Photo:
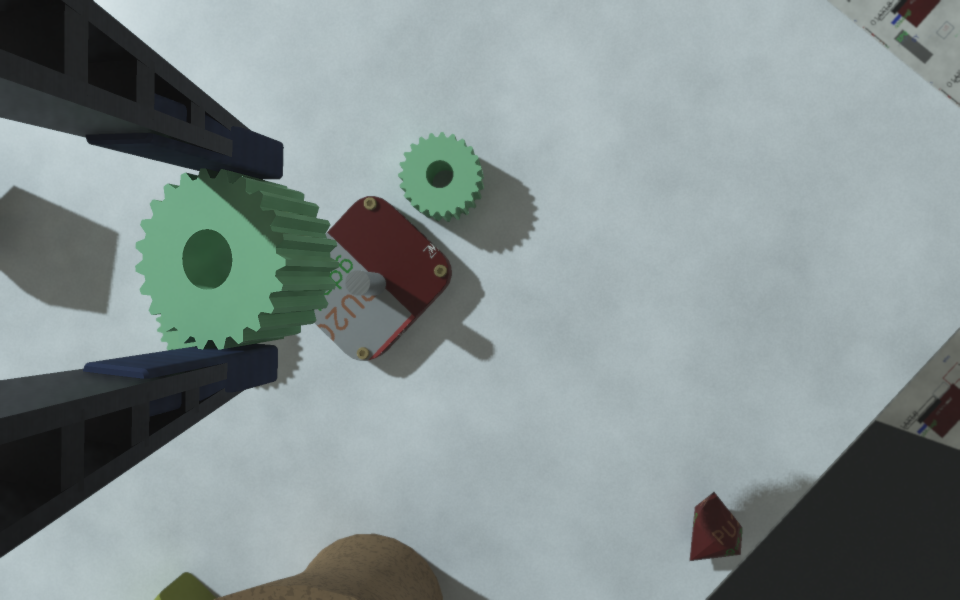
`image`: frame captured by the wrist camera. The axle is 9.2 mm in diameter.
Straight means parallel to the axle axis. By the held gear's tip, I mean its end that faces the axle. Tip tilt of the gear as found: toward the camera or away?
As found, the tip is tilted 12° toward the camera.

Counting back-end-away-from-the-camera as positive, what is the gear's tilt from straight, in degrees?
12 degrees

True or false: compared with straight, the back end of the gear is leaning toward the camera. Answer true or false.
false

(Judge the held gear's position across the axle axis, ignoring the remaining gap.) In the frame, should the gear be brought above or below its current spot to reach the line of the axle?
Below

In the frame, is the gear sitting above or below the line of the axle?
Above

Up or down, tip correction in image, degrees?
Down 3°

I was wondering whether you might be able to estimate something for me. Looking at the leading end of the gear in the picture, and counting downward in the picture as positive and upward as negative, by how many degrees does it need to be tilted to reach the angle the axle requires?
+3°

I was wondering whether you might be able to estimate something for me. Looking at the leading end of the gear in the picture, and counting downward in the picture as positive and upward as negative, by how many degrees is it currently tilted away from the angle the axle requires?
-3°

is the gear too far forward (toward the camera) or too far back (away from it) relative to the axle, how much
too far forward, 6 mm

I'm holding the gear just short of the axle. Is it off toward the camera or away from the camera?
It's off toward the camera.

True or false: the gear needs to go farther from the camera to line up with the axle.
True
